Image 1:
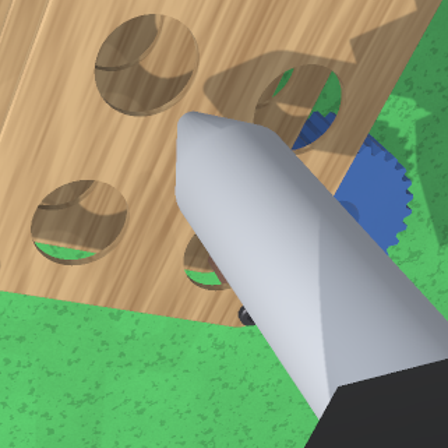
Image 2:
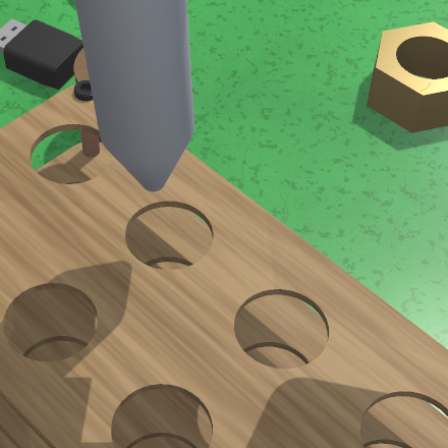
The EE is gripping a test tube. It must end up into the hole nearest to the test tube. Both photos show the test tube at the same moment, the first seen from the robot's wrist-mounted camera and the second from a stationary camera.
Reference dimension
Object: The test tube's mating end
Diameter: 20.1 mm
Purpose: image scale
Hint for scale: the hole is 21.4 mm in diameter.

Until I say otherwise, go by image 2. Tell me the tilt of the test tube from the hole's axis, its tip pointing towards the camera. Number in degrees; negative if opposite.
-1
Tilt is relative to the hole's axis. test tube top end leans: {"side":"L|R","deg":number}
{"side":"L","deg":4}
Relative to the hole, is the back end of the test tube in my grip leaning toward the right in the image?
No
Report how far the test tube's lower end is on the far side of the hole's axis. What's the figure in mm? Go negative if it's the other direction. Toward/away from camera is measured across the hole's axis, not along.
-0.6
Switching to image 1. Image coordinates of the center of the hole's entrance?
x=147, y=66
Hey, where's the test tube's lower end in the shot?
x=190, y=123
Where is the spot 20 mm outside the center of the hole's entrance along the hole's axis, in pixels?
x=181, y=111
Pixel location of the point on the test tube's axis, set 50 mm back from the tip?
x=329, y=302
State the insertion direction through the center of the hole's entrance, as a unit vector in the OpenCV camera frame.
[-0.28, -0.52, 0.81]
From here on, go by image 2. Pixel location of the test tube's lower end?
x=153, y=183
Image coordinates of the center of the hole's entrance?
x=169, y=234
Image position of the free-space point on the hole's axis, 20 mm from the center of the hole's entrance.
x=169, y=178
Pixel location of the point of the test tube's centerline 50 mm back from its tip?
x=131, y=5
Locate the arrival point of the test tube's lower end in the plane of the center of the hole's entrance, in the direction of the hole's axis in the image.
x=154, y=236
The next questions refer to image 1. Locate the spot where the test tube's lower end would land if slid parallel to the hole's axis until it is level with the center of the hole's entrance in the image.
x=157, y=79
